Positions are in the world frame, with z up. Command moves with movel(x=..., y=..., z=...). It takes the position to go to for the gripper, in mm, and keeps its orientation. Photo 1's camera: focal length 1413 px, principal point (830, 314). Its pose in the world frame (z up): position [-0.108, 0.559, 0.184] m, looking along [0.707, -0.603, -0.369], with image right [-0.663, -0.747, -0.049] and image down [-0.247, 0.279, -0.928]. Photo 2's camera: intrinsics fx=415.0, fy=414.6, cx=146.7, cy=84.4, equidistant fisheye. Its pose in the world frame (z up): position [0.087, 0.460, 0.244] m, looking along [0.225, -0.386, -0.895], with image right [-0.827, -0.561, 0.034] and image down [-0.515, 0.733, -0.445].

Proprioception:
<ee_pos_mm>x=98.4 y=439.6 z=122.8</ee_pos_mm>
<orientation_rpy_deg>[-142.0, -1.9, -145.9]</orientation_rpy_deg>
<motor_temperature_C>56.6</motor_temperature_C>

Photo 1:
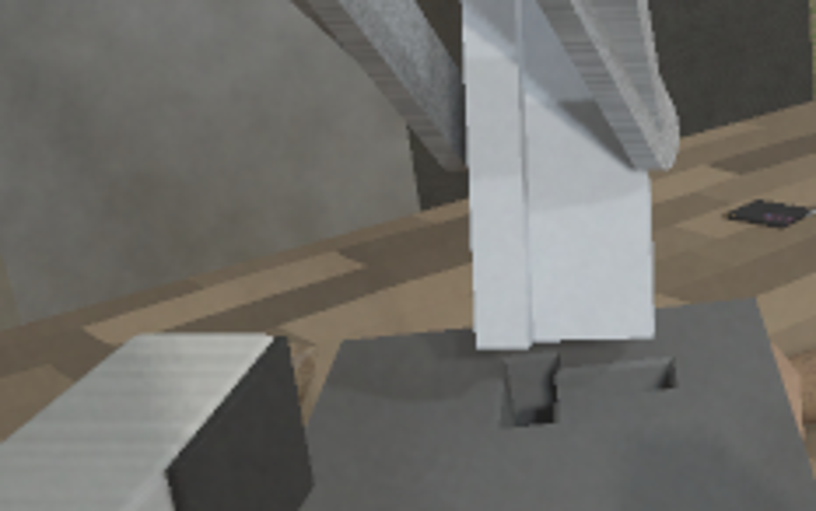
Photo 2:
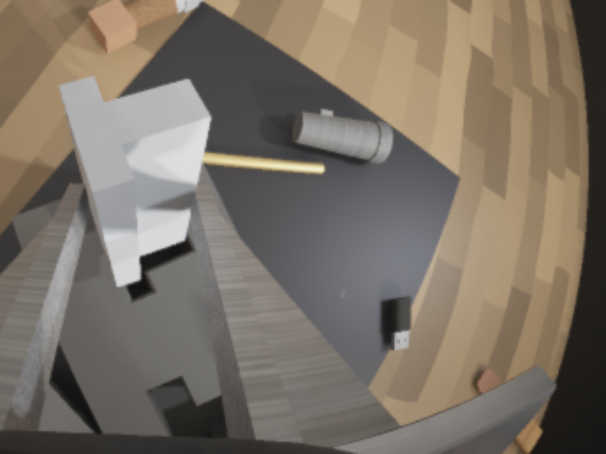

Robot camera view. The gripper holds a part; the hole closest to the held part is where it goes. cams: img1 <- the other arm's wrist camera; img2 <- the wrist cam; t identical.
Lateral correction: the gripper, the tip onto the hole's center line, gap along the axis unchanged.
movel(x=93.1, y=440.8, z=122.8)
